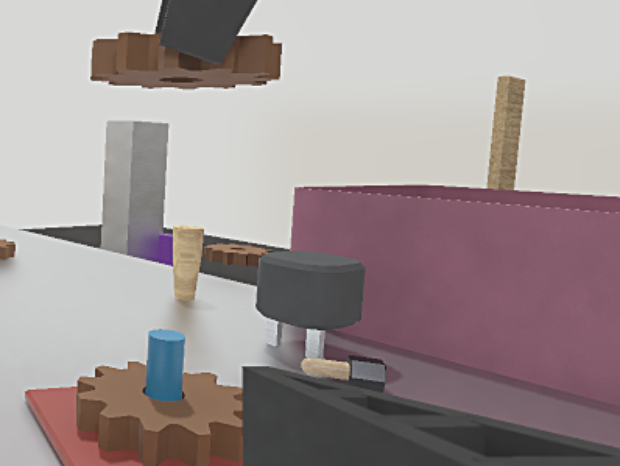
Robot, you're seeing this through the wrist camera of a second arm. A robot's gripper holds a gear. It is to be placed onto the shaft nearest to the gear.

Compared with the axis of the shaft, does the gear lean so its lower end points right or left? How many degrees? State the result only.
0°
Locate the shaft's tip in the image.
[166, 334]
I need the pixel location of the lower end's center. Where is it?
[180, 80]
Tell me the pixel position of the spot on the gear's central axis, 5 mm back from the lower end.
[181, 64]
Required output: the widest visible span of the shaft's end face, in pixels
37
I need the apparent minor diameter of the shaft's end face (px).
11
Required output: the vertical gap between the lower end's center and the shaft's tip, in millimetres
83
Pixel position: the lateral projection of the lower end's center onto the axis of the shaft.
[181, 79]
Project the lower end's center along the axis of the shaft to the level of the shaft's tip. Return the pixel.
[166, 334]
